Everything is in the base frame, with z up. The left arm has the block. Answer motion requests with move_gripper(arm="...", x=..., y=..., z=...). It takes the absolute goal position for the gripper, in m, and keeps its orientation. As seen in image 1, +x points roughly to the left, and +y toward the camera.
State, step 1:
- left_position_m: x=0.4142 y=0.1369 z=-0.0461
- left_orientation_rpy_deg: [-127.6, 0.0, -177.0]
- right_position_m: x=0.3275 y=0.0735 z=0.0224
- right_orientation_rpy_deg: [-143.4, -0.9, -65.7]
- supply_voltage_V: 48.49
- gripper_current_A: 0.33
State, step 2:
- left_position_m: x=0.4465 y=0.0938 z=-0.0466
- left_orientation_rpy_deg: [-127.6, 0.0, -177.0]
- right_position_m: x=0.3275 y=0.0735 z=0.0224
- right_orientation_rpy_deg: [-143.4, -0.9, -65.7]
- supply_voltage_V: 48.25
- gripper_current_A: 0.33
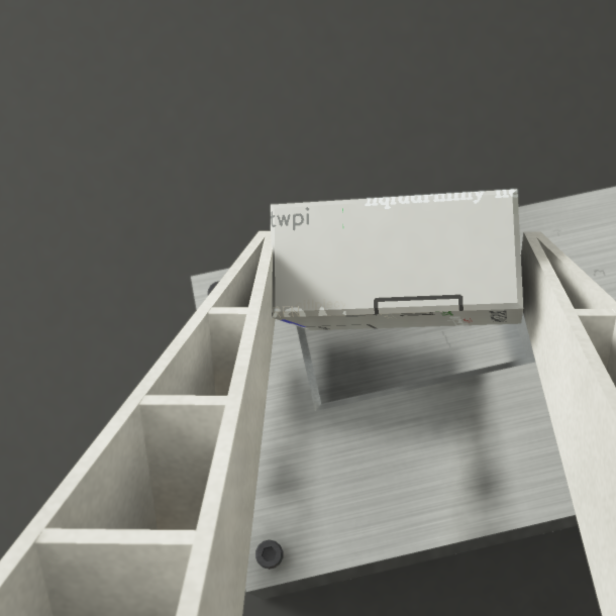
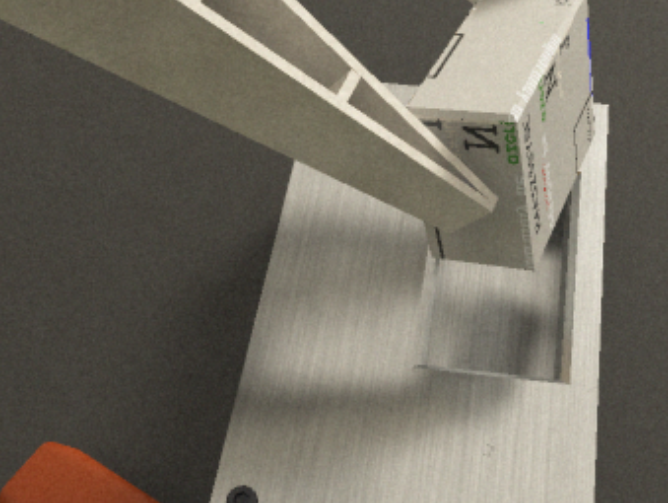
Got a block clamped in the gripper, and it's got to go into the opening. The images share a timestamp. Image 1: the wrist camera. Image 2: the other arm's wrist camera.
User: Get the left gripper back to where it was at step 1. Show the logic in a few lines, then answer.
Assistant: Now at x=0.4465 y=0.0938 z=-0.0466
Move by x=-0.0323 y=0.0431 z=0.0005
x: 0.4465 - 0.0323 = 0.4142
y: 0.0938 + 0.0431 = 0.1369
z: -0.0466 + 0.0005 = -0.0461
Final answer: move_gripper(arm="left", x=0.4142, y=0.1369, z=-0.0461)
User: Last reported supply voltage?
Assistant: 48.25 V
